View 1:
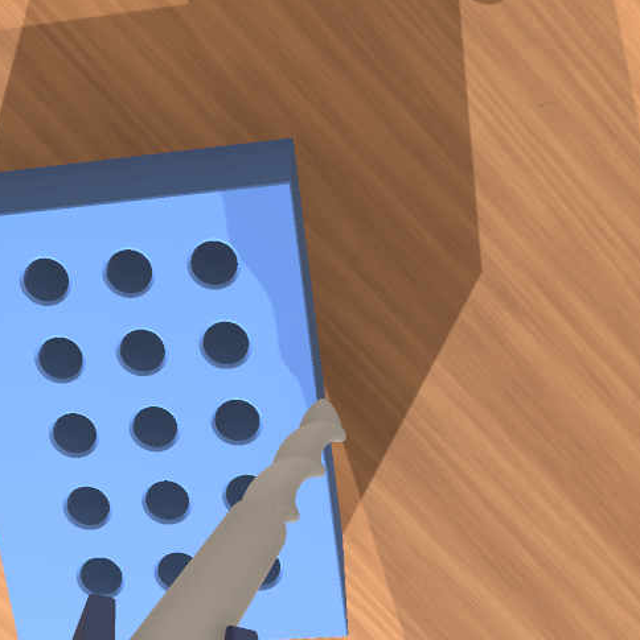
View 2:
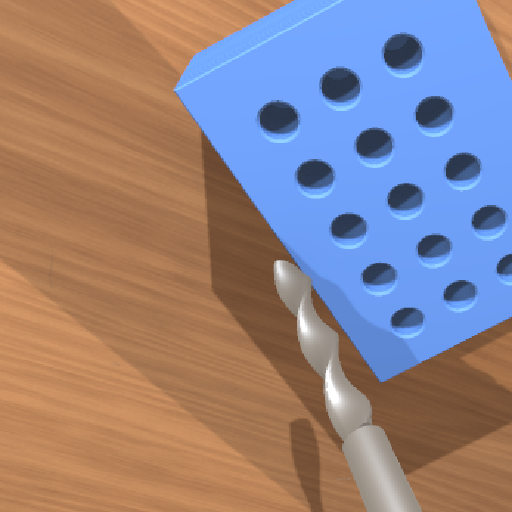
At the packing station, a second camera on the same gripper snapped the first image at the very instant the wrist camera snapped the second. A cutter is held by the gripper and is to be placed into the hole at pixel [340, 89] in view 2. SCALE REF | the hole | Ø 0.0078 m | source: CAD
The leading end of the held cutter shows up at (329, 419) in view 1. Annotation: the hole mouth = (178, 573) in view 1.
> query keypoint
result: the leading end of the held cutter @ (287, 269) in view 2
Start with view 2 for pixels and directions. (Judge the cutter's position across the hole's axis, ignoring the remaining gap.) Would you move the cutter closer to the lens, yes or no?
Yes
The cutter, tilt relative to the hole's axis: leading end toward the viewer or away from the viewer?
Toward
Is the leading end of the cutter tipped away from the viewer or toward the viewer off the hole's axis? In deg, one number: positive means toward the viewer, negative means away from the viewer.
+7
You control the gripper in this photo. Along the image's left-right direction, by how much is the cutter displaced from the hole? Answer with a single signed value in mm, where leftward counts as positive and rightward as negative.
+11.7 mm
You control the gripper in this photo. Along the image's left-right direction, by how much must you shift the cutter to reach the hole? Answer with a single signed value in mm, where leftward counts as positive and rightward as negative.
-11.7 mm
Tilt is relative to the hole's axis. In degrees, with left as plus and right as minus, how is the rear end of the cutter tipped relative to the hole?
-15°
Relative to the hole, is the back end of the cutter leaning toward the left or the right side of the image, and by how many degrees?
Toward the right side, 15 degrees
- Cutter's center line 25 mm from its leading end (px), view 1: (299, 463)
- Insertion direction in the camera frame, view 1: [0.11, -0.25, 0.96]
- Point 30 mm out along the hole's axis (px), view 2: (347, 136)
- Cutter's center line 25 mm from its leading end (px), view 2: (319, 340)
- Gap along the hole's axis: 2.4 mm
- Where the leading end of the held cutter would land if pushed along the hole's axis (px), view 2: (288, 264)
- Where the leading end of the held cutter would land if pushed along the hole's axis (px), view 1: (329, 413)
